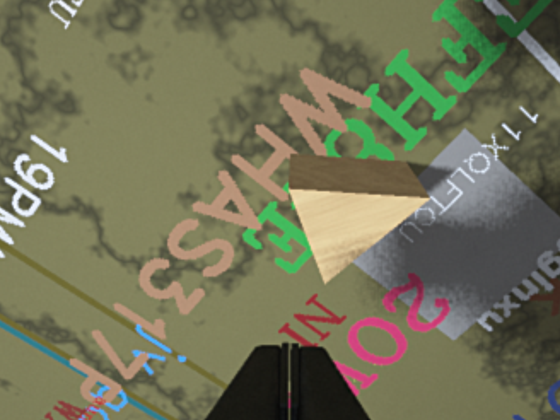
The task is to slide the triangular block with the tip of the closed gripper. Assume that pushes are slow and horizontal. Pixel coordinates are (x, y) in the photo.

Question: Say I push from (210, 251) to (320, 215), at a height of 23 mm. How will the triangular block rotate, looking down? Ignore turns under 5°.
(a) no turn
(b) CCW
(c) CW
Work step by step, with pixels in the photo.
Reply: In the photo, it goes mostly right.
The center of mass is at (342, 202). Projected to the push's height, it's at (343, 208).
The push's line passes through the center of mass.
Pushing right, through the center of mass, slides it with almost no turn.
Answer: a
